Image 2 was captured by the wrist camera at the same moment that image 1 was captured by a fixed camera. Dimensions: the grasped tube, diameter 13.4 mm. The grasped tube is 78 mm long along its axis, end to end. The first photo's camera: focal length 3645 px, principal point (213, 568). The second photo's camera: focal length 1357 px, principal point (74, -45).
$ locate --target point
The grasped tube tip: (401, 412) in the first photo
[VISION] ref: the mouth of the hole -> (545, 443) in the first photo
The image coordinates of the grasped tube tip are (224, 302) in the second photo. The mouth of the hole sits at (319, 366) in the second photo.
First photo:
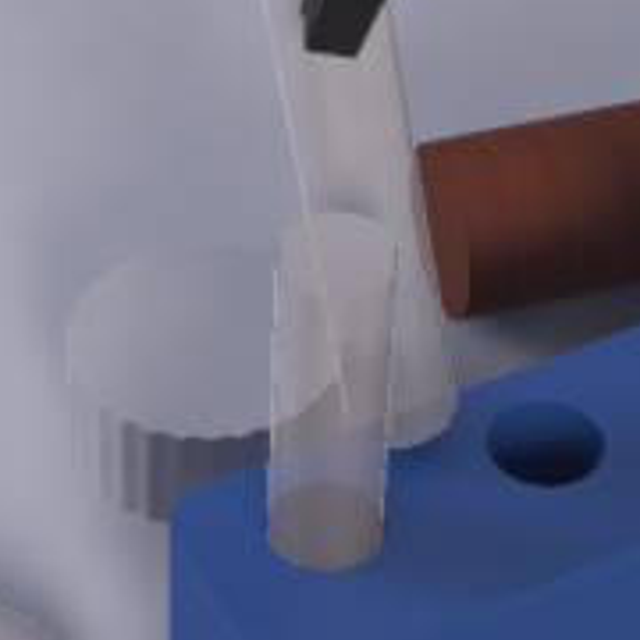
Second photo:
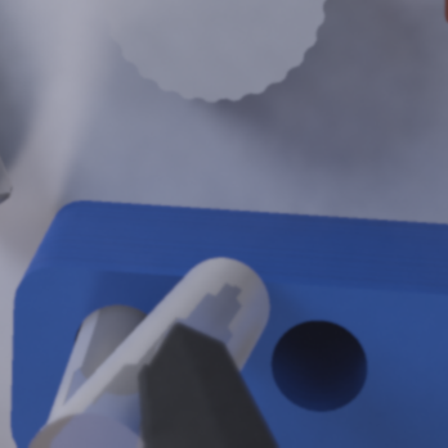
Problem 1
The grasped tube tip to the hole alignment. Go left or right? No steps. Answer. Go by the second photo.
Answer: right

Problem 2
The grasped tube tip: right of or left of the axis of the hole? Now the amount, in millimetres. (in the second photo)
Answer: left, 13.5 mm

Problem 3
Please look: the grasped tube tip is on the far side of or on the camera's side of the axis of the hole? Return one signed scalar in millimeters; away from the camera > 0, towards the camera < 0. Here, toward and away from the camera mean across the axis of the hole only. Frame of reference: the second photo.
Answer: -10.7

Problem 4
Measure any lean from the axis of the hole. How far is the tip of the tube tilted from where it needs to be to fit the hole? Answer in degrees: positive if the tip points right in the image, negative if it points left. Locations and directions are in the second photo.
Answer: +7.4°

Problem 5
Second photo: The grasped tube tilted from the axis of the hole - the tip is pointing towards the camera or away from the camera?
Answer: away

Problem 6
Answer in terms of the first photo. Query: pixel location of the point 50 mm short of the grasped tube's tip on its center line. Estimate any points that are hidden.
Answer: (341, 81)

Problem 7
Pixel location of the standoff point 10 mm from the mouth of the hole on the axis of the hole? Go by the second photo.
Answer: (322, 393)

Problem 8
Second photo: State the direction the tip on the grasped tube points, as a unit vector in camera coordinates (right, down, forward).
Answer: [0.26, 0.03, 0.96]

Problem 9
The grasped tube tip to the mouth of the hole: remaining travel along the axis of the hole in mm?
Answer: 3.0 mm

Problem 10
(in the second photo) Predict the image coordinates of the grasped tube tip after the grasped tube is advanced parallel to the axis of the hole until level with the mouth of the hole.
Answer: (225, 295)

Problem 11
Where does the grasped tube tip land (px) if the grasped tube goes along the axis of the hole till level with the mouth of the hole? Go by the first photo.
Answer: (400, 429)
